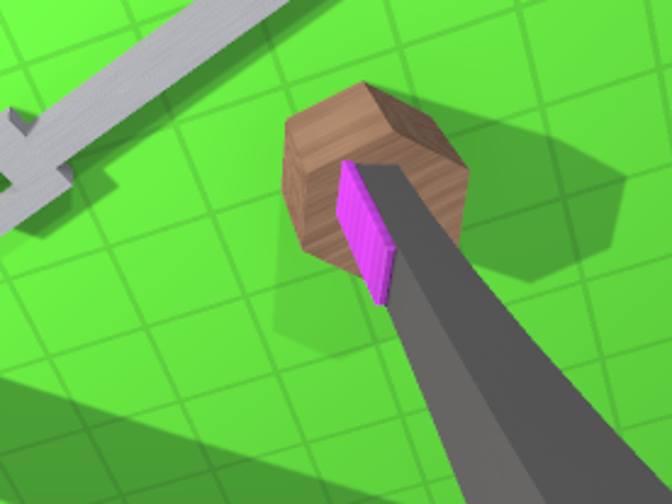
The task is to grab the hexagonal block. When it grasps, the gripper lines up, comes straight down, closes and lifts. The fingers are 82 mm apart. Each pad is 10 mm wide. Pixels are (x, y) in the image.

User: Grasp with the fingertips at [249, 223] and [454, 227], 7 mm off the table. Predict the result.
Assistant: A finger catches its edge, and pushes it aside.
